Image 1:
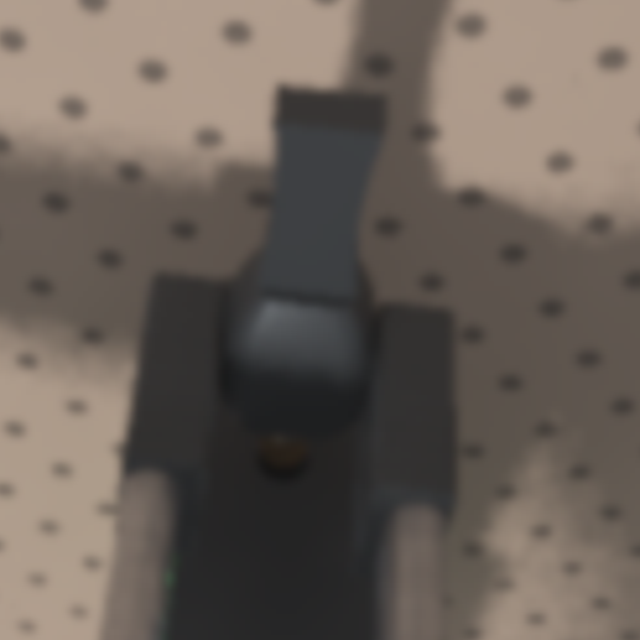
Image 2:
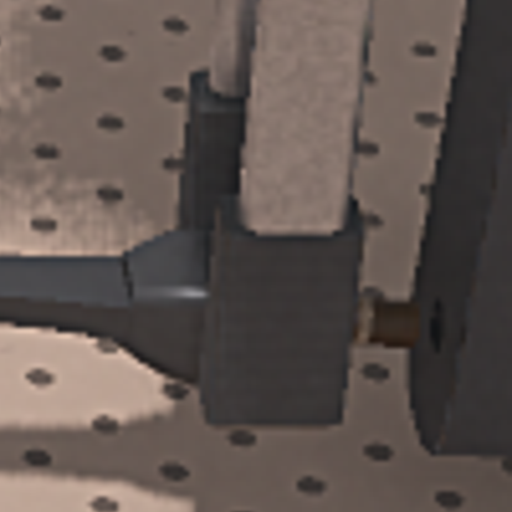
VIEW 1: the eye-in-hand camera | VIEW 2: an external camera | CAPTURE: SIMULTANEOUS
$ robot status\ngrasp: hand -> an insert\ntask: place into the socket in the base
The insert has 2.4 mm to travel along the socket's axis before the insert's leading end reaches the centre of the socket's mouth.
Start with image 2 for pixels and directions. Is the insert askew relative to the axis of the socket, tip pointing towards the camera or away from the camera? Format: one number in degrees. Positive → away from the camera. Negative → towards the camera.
4

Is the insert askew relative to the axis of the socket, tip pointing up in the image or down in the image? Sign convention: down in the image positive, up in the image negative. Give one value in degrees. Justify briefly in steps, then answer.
Tip at (413, 325)
30 mm back along its center line: (126, 299)
If it were straight, that would be at (120, 317)
The difference has a component of 17.9 px up in the image
At about 9.9 px/mm, that's 17.9 / 9.9 = 1.8 mm
Its back end leans asin(1.8 / 30) = 3° that way, so its tip points down in the image
Final answer: 3

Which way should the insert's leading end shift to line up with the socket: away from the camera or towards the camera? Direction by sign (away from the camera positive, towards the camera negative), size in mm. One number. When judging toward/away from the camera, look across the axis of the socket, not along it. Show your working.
Image 2: tip at (413, 325), socket at (437, 325)
Image 1: tip at (283, 447), socket at (282, 460)
Let g be the gap along the axis, d the offset away from image 2's camera, and s the offset downward in image 2
s ≈ 0.0 mm
In image 2 it looks 2.3 mm out along the axis: 0.98 g + 0.22 d = 2.3
In image 1 it looks -0.1 mm across the axis (right is positive): 0.77 d - 0.64 s = -0.1
Solving: g = 2.4 mm, d = -0.1 mm
Final answer: 0.1
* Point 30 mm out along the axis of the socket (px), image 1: (315, 272)
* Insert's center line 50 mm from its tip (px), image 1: (327, 129)
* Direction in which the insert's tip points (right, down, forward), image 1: [-0.06, 0.56, 0.83]
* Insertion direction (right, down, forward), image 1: [-0.09, 0.63, 0.77]
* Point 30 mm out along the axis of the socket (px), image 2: (144, 318)
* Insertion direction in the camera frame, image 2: [1.00, 0.02, 0.05]
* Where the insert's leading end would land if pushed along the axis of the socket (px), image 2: (437, 325)
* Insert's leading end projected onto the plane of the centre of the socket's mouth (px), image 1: (281, 460)

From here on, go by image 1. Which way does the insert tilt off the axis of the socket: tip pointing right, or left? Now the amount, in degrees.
Right, 1°
